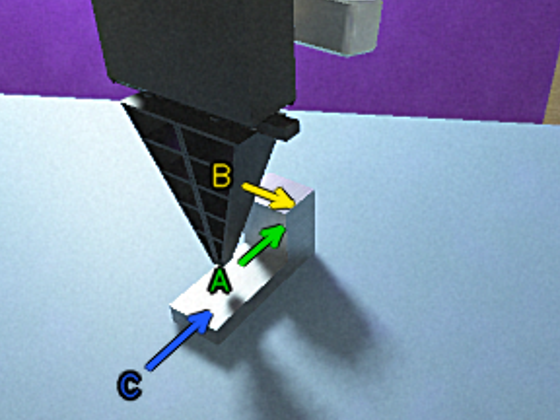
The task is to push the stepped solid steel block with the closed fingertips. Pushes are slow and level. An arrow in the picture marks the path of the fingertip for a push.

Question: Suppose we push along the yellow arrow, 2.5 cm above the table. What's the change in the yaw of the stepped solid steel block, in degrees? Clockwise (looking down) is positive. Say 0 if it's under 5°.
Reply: 25
